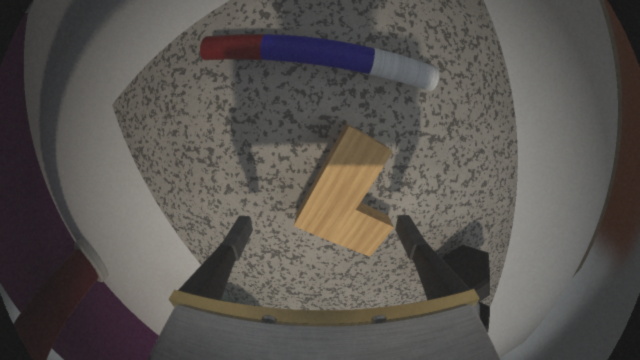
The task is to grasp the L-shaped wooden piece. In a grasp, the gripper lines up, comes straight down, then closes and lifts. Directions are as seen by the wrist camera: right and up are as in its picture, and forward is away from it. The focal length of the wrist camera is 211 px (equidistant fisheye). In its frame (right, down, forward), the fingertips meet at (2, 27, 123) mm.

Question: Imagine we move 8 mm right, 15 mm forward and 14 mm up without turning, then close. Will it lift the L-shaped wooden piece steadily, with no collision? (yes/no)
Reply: yes
